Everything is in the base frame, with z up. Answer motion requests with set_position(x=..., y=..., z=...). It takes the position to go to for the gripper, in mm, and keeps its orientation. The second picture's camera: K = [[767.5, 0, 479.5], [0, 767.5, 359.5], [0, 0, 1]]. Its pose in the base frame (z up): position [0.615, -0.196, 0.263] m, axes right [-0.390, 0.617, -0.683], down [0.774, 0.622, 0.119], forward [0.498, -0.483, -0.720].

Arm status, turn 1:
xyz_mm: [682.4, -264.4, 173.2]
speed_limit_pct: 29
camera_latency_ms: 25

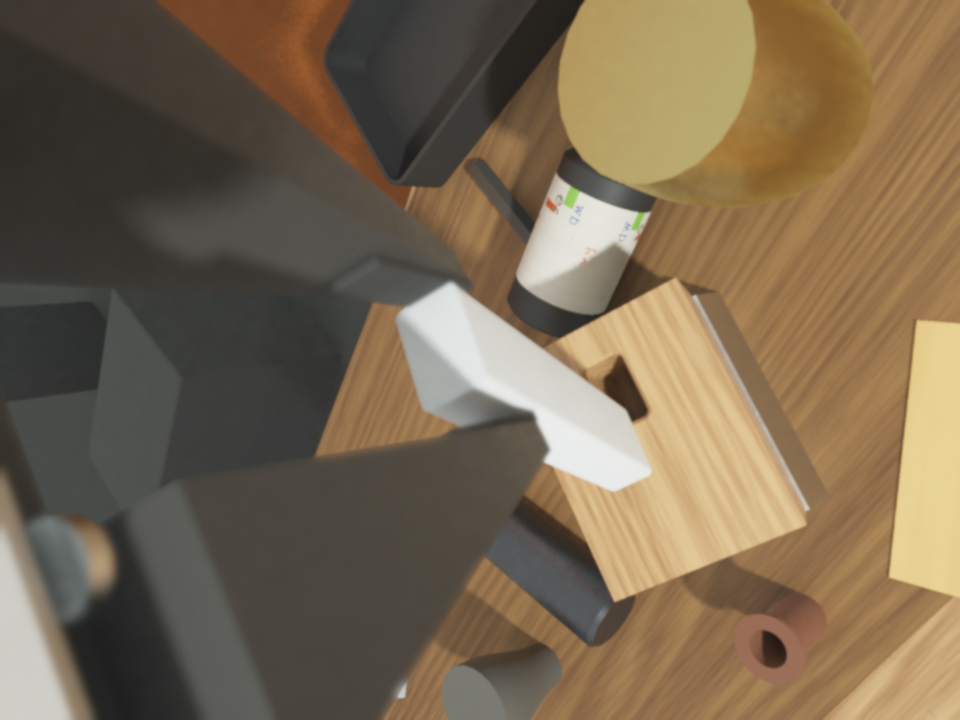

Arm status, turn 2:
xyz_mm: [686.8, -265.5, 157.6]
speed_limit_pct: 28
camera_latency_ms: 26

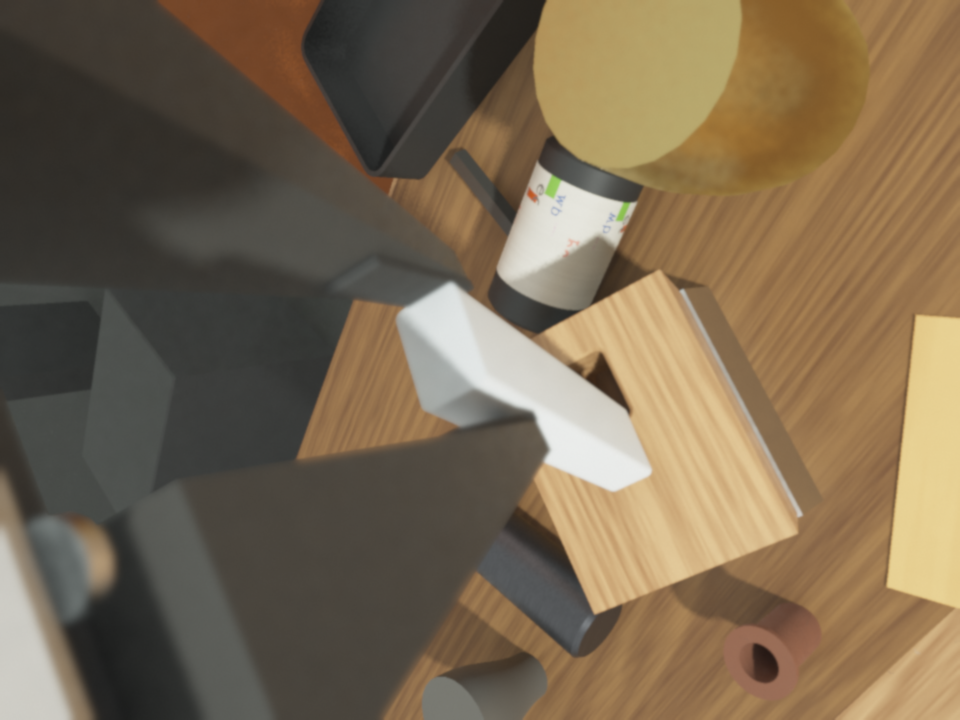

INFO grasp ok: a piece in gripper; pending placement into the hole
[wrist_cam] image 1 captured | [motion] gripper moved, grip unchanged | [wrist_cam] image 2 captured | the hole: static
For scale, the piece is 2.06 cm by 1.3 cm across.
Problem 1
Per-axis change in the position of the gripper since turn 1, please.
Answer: [4.4, -1.1, -15.6]

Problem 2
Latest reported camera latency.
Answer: 26 ms
